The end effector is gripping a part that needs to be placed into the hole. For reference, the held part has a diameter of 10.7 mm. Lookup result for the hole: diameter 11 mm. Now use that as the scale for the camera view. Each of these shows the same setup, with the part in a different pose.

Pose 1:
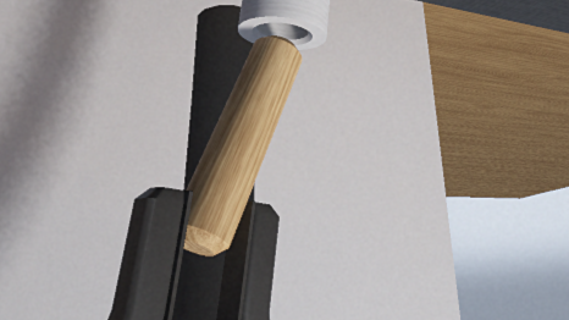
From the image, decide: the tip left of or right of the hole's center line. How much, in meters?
0.000 m
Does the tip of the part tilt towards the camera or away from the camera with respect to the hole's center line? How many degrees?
12 degrees away
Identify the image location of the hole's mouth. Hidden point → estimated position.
x=282, y=34

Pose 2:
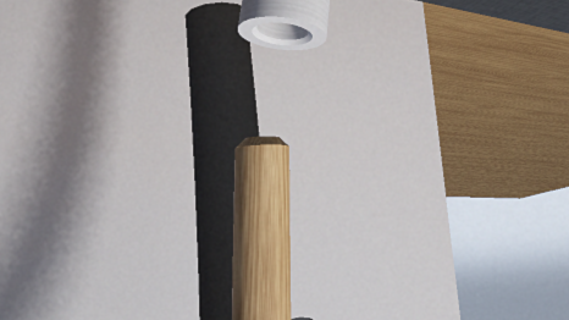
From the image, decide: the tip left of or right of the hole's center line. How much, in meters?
0.002 m left
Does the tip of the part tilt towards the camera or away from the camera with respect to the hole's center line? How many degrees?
5 degrees towards
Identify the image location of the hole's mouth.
x=282, y=34

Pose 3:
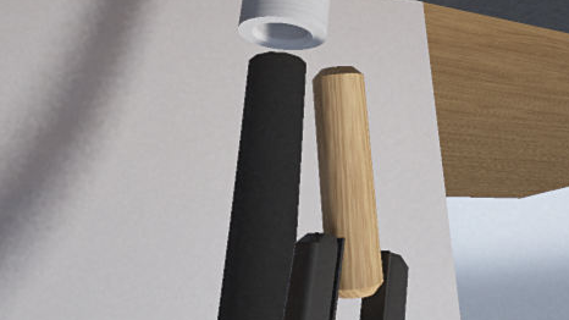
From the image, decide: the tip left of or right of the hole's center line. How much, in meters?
0.012 m right
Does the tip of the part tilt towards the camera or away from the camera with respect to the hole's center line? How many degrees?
10 degrees towards
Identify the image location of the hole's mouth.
x=282, y=34

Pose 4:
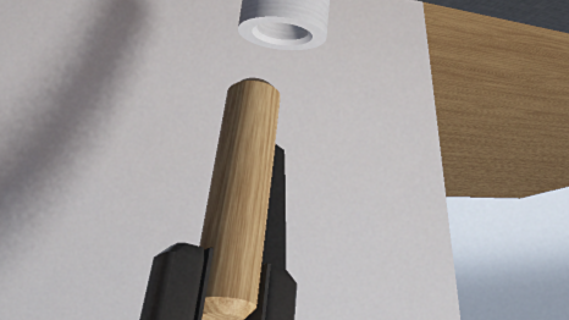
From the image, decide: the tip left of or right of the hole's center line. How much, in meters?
0.004 m left
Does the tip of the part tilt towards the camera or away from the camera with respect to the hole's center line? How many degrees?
15 degrees away
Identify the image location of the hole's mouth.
x=282, y=34

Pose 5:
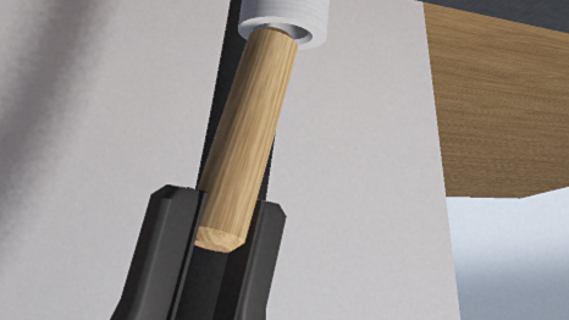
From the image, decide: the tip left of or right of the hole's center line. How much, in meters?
0.001 m left
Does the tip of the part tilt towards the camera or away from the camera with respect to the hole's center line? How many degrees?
7 degrees away
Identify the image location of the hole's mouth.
x=282, y=34

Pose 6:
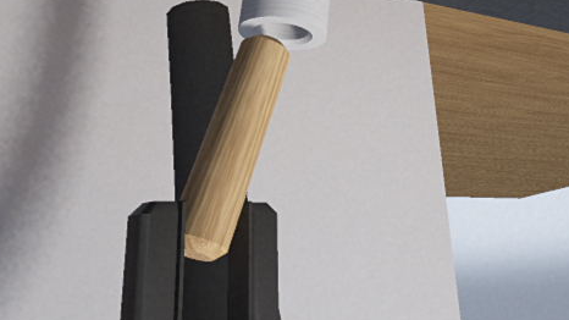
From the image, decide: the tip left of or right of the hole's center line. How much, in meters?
0.003 m left
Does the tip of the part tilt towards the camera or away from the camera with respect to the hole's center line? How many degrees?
9 degrees away
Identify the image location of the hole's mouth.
x=282, y=34

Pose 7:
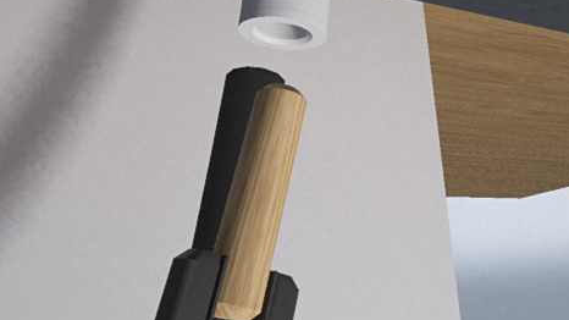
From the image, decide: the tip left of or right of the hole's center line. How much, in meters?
0.002 m right
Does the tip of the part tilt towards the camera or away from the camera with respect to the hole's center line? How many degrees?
6 degrees away
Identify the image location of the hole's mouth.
x=282, y=34

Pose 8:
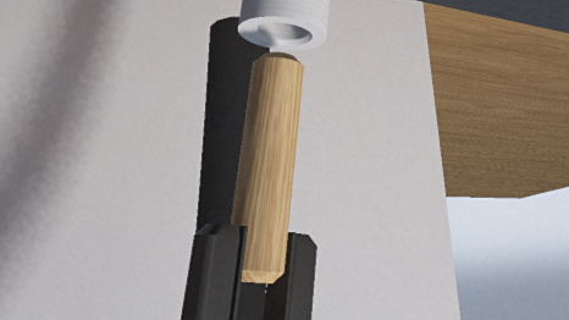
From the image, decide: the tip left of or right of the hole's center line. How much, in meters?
0.000 m
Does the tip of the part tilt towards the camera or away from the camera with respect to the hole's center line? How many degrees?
0 degrees
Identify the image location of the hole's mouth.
x=282, y=34
